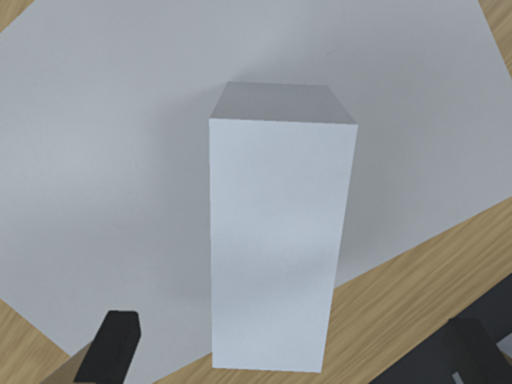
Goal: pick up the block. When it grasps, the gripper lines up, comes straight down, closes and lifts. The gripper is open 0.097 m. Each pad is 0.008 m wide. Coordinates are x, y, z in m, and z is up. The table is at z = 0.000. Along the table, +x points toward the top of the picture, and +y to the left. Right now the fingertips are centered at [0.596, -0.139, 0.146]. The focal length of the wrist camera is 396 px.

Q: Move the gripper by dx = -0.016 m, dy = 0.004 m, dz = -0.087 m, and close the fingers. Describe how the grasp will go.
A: It's held firmly, and lifts cleanly.

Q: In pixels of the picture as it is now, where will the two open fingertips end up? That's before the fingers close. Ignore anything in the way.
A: [183, 229] and [364, 233]
